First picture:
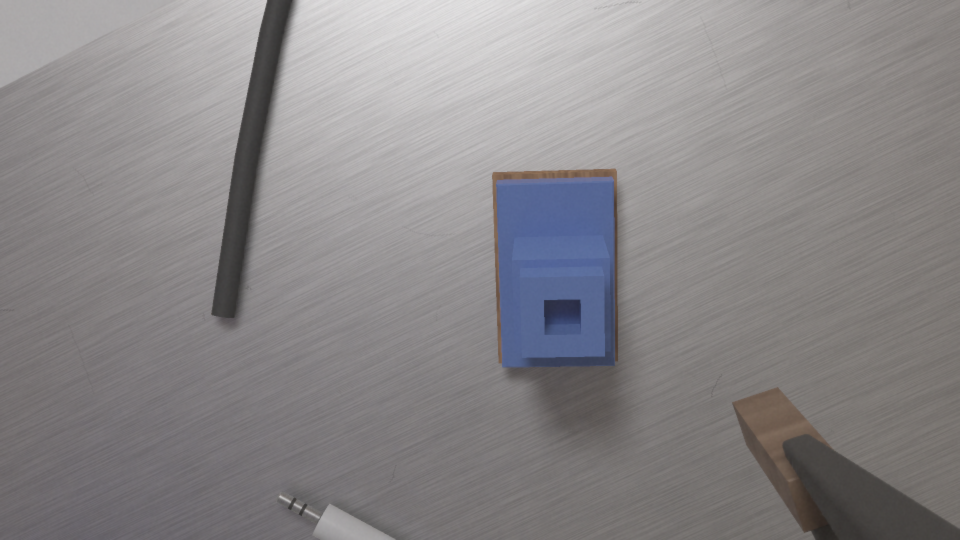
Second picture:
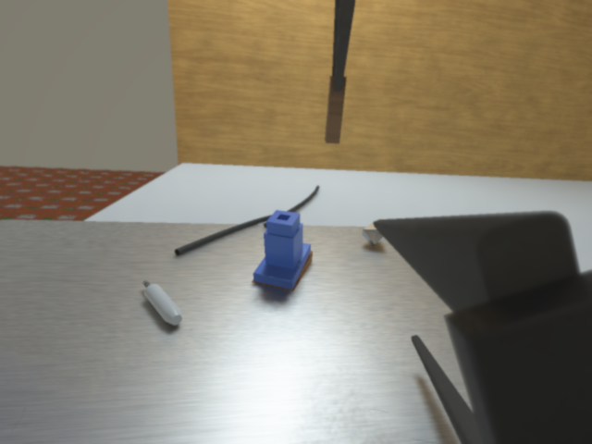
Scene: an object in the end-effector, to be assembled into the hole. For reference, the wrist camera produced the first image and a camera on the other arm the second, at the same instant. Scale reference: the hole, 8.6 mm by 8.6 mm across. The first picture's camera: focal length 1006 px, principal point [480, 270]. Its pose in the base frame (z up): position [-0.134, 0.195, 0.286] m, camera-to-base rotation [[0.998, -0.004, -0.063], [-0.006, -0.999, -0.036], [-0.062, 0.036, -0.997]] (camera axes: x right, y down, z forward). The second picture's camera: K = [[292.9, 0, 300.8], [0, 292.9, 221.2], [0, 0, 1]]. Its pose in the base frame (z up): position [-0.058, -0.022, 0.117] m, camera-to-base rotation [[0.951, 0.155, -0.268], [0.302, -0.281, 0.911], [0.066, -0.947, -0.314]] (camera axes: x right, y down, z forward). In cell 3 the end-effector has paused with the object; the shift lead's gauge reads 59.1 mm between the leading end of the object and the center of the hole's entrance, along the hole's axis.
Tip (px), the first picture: [761, 415]
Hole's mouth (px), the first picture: [562, 317]
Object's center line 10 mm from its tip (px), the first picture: [776, 434]
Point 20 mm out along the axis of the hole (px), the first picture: [564, 343]
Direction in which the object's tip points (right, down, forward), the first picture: [0.03, -0.17, 0.98]
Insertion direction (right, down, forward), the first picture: [0.06, -0.23, 0.97]
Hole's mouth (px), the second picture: [283, 217]
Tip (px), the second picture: [331, 142]
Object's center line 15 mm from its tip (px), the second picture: [334, 116]
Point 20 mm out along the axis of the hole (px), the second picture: [283, 192]
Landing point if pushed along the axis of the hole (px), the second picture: [326, 225]
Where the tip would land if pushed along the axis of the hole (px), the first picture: [706, 321]
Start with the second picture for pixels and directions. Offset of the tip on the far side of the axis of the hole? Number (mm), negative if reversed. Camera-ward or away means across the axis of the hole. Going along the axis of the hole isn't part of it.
-10.8
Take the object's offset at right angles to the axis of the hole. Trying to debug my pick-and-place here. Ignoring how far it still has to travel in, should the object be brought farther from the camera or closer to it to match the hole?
Farther
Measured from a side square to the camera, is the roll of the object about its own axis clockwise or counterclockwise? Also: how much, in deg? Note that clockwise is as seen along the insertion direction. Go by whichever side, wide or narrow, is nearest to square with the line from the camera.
Can't tell exactly from this view: probably between 13° clockwise and 22° counterclockwise. A closer look or another angle would help.
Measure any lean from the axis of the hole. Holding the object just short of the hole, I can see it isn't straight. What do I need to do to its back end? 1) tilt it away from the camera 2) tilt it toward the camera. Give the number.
2
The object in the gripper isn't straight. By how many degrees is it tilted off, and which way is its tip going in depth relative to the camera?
3°, tip toward the camera
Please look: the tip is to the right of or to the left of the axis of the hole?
Right
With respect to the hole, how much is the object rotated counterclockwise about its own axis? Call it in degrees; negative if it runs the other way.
18
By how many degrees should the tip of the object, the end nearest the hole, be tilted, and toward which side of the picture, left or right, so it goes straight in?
2° to the right
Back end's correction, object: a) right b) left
b
